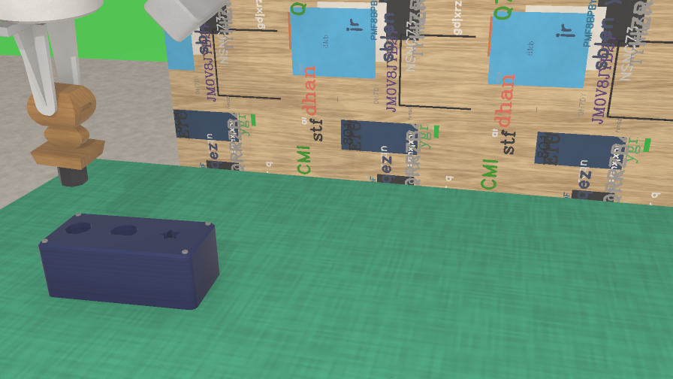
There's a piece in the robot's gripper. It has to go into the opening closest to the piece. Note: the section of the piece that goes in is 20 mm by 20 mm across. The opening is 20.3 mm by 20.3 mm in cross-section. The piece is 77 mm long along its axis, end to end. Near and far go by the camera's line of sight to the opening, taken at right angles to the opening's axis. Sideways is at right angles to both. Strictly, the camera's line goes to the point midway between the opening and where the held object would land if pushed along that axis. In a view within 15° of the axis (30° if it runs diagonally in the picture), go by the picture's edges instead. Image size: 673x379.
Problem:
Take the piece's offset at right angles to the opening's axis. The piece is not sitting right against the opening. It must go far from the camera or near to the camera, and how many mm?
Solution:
Far from the camera, by 4.1 mm.
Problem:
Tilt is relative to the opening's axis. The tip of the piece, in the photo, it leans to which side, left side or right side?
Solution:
left
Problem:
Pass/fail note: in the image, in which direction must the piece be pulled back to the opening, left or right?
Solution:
Left
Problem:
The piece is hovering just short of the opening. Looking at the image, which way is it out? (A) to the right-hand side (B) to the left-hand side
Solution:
A
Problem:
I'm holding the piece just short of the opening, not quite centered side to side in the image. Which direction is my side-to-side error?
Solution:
Rightward.
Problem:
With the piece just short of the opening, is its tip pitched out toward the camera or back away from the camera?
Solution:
Back away from the camera
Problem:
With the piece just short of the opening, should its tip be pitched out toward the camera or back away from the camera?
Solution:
Out toward the camera
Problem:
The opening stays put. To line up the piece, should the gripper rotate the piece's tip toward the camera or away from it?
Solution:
Rotate the tip 5° toward the camera.
